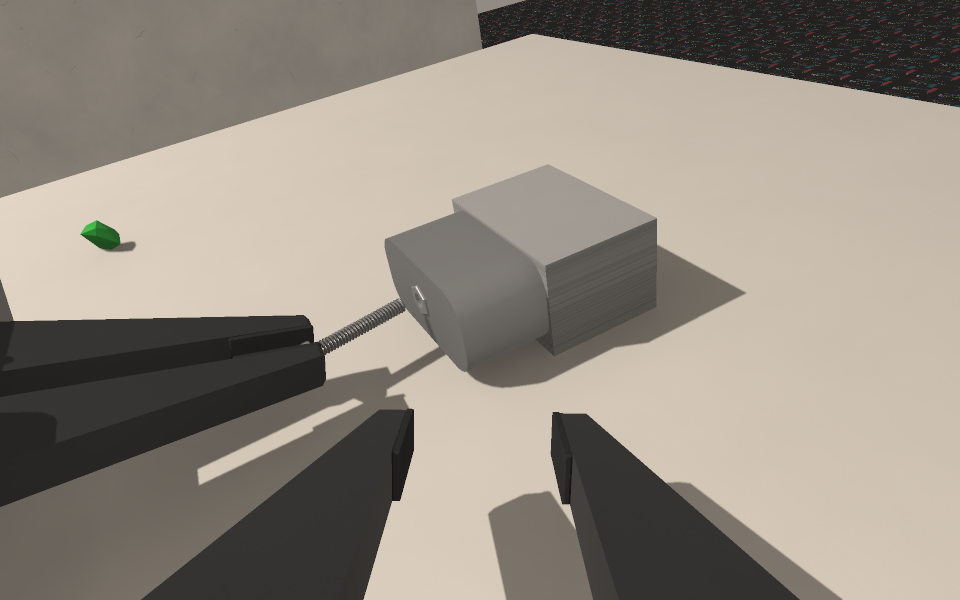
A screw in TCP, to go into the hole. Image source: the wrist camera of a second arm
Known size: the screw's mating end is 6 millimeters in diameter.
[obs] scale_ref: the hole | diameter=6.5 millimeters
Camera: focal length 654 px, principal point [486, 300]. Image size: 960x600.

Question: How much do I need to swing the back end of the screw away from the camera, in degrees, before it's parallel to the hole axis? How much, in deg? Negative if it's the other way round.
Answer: 8

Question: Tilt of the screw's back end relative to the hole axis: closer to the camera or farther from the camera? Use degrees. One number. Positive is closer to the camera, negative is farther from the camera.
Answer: 8

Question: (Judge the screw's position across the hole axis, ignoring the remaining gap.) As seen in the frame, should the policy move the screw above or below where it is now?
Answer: Below

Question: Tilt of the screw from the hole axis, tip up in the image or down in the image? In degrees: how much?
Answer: 6° up

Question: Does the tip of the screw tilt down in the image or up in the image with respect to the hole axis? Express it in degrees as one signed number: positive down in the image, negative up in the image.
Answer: -6

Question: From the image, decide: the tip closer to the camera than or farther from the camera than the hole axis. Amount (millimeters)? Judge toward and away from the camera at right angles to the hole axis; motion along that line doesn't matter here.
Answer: 2 mm farther

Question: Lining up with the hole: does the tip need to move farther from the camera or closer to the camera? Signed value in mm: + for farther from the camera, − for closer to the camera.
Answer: -2
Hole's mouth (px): [418, 300]
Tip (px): [401, 304]
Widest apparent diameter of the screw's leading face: 15 px
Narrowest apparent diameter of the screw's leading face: 5 px
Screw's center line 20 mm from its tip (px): [356, 329]
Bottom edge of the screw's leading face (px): [405, 311]
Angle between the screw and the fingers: 19°
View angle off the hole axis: 76°
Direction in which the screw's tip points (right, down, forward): [0.77, -0.45, 0.45]
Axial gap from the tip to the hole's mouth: 6 mm
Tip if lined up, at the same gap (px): [403, 307]
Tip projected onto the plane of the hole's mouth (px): [416, 298]
